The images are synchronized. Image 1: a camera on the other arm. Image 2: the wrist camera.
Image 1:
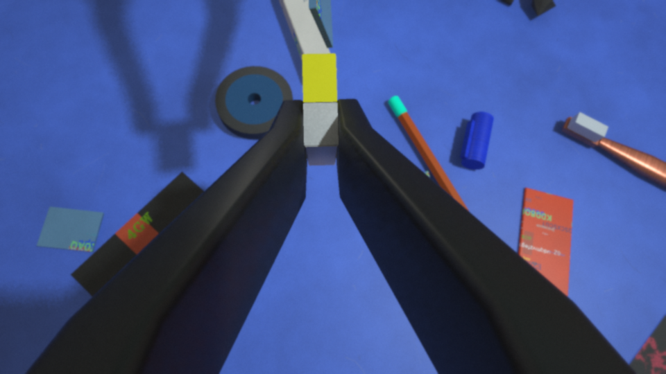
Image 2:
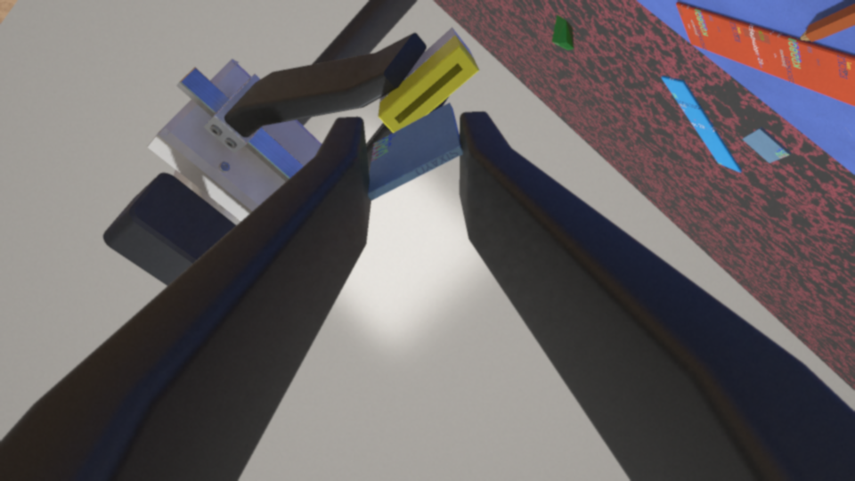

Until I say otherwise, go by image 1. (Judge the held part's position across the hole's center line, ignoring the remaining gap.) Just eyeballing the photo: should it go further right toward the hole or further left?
It should go further left.
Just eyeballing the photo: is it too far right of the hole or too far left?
It's too far right.
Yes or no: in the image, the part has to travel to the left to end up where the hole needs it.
Yes
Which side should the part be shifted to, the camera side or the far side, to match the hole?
The far side, 7 mm.
